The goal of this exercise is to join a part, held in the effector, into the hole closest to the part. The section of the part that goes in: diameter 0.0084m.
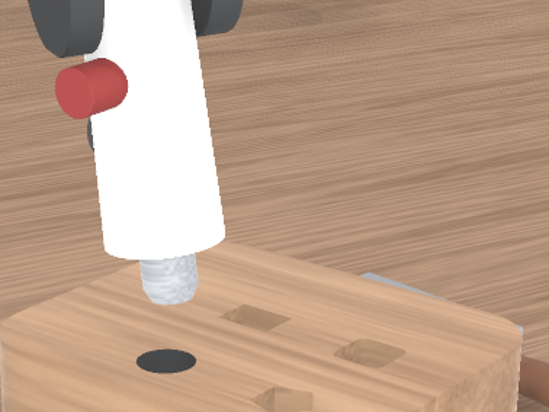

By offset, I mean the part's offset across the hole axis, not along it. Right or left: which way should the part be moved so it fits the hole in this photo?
left
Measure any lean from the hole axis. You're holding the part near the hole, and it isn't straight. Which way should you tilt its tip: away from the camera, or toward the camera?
away
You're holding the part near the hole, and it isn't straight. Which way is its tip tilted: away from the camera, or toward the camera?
toward
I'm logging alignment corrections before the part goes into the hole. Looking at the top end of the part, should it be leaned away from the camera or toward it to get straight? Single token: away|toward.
toward
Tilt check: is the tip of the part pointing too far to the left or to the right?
right
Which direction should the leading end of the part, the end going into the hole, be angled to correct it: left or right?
left
